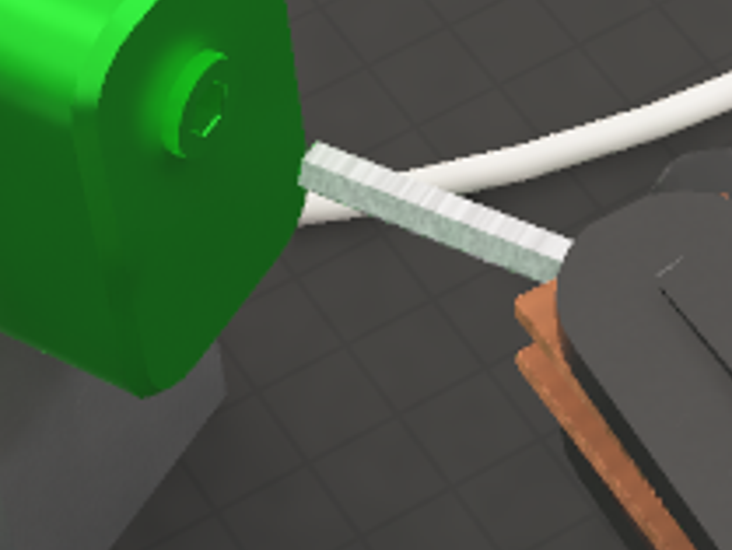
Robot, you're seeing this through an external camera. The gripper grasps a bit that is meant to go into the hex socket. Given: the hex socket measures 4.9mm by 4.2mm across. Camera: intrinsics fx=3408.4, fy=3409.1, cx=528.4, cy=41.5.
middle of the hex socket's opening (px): (209, 108)
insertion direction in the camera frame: [-0.87, -0.35, 0.35]
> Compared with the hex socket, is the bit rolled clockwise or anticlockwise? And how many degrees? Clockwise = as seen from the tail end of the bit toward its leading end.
Can't tell exactly from this view: somewhere between 16 degrees clockwise and 14 degrees anticlockwise. I'd look again from closer, or from another side.
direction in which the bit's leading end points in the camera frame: [-0.87, -0.32, 0.39]
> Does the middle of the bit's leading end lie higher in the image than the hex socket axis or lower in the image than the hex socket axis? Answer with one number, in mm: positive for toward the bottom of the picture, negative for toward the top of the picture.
1.0
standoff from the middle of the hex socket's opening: 10.4 mm
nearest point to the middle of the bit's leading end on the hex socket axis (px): (318, 155)
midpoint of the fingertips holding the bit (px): (619, 277)
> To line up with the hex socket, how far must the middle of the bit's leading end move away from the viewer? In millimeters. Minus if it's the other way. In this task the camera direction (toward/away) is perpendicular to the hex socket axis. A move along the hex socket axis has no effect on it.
0.7
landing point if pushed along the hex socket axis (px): (200, 117)
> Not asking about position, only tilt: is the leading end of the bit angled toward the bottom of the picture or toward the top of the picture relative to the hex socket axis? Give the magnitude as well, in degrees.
down, 2 degrees
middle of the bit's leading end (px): (310, 165)
